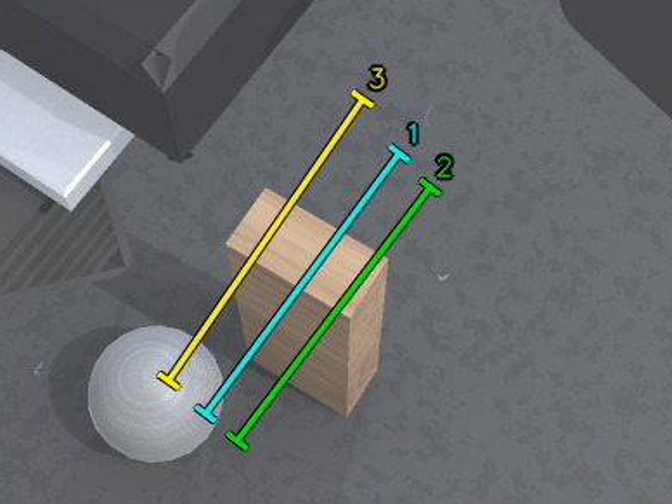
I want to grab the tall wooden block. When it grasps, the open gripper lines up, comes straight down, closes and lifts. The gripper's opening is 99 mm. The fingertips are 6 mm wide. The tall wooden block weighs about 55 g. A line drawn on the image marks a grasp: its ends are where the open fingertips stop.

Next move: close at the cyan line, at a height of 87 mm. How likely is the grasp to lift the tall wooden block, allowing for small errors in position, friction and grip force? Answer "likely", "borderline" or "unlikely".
likely
